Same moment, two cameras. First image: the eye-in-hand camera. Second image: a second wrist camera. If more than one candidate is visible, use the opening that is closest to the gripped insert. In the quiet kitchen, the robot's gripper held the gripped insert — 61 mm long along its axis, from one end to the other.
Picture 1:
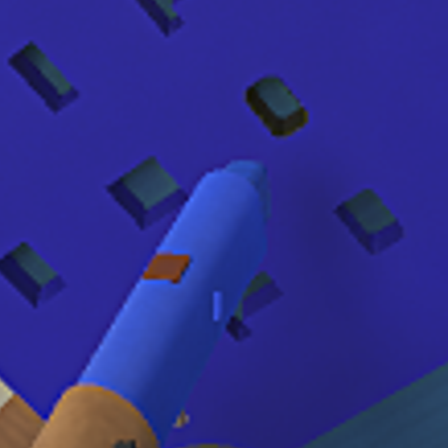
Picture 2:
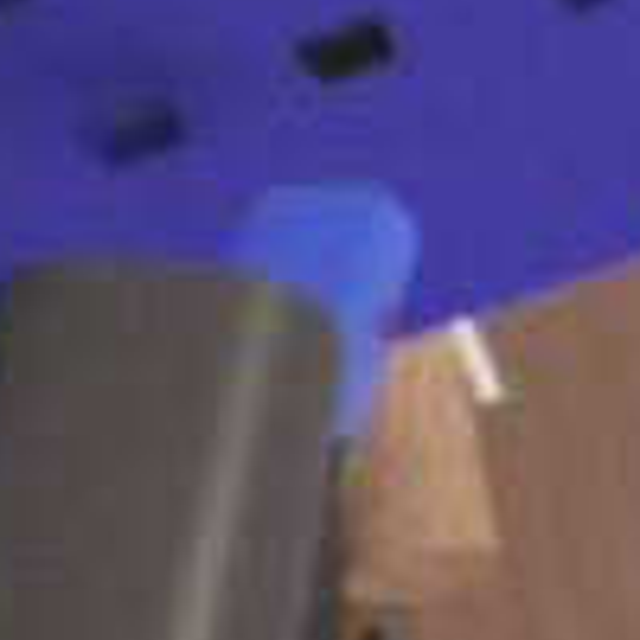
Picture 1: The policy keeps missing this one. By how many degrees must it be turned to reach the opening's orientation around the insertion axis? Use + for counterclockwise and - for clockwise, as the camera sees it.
30°

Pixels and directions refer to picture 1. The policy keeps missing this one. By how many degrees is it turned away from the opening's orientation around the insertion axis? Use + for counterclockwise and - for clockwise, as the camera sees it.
-30°

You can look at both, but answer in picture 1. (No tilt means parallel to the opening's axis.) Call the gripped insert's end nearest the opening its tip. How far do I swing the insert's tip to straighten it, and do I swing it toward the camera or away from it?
11°, away from the camera

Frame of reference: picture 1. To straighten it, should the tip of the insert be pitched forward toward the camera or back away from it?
The tip should be pitched back away from the camera.

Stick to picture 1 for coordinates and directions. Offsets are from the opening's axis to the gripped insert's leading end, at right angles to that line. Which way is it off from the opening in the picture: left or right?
Left

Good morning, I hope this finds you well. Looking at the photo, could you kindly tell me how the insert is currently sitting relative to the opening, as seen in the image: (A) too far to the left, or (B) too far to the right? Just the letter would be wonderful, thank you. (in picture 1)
A

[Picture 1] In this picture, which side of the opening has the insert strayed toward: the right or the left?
It has strayed toward the left.

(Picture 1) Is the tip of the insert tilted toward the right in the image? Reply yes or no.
yes

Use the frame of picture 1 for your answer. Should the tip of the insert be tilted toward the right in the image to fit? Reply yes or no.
no
